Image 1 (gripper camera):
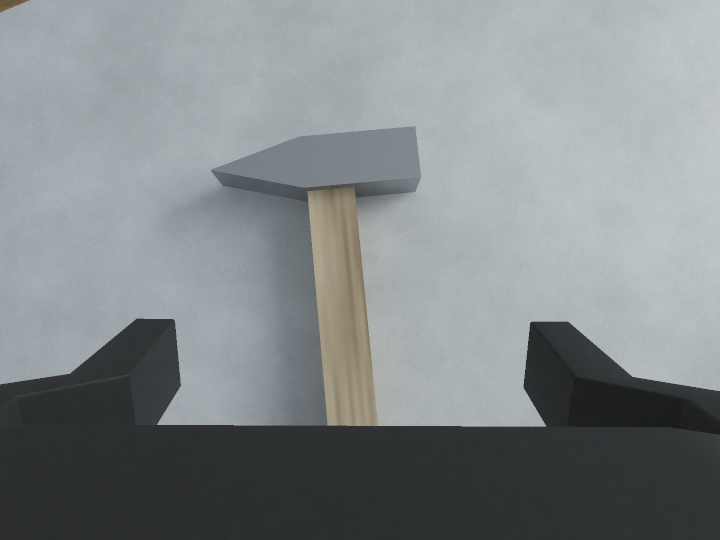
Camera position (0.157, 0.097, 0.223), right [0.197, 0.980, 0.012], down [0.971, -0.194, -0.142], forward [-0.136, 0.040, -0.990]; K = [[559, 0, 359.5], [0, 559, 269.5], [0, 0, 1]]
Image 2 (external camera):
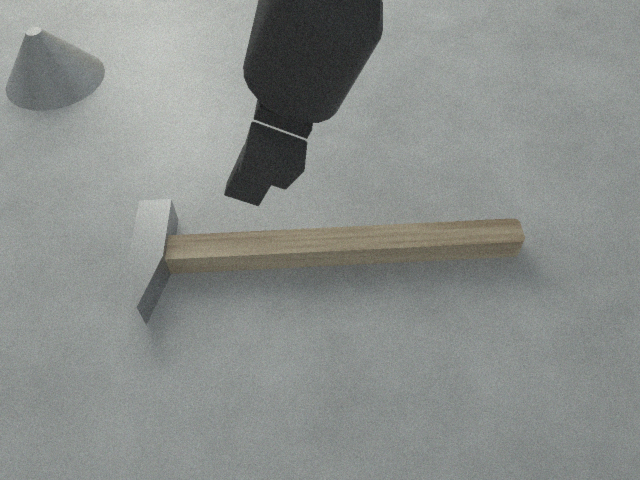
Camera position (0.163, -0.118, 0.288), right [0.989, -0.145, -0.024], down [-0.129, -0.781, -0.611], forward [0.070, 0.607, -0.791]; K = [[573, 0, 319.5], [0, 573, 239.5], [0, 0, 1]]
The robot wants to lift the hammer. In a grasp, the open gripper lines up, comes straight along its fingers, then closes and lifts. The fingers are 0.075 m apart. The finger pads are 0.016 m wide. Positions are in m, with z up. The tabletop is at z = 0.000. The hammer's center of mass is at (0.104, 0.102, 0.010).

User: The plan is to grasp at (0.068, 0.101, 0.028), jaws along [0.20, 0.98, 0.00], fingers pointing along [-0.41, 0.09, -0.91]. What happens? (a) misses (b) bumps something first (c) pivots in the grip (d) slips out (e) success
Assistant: a
